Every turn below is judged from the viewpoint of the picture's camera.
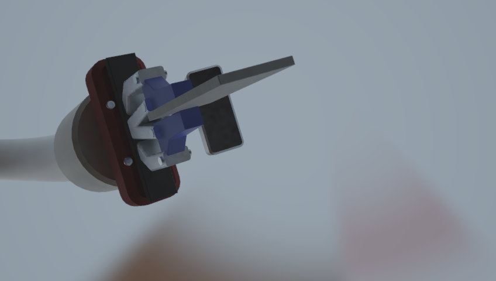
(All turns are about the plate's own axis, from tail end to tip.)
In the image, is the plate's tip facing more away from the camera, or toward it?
toward
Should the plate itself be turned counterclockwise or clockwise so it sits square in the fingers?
clockwise
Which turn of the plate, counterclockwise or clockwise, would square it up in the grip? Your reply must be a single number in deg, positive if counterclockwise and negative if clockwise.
-2
